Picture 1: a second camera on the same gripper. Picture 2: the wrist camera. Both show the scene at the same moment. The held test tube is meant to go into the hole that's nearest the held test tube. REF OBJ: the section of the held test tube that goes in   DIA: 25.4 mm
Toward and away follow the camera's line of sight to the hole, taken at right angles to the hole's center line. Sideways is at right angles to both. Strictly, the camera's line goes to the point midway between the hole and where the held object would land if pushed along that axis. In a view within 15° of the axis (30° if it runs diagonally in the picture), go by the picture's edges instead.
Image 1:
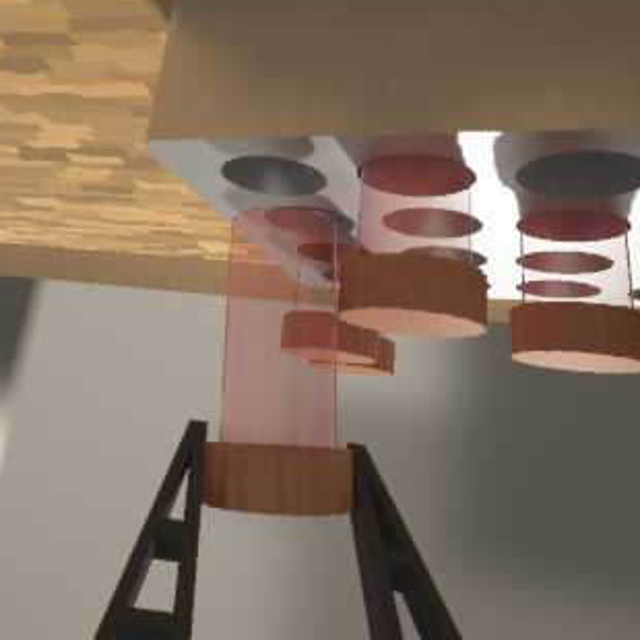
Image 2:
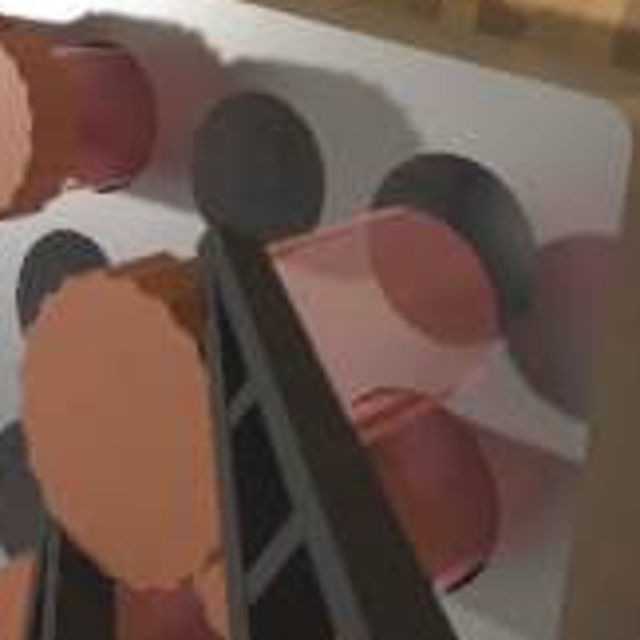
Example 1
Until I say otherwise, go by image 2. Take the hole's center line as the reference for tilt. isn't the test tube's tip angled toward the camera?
yes
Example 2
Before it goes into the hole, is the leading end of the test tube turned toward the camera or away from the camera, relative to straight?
toward
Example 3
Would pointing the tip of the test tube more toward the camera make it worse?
Yes
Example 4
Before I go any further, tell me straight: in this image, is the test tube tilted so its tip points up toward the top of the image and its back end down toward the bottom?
Yes
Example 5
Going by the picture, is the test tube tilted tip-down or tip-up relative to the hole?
tip-up
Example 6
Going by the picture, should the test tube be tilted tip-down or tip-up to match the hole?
tip-down
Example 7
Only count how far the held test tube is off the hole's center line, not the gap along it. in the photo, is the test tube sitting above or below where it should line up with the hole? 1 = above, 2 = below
2
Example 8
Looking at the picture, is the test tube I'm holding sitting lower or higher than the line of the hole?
lower
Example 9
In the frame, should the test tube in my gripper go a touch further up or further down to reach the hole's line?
up
